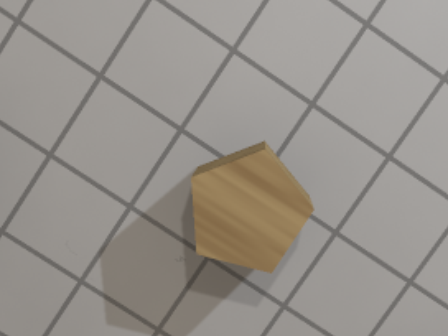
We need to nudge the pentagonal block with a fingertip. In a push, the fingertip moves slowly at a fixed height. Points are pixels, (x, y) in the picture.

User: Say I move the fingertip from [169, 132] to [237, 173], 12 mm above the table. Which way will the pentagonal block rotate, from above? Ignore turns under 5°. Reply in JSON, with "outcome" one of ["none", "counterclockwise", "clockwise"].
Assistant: {"outcome": "clockwise"}
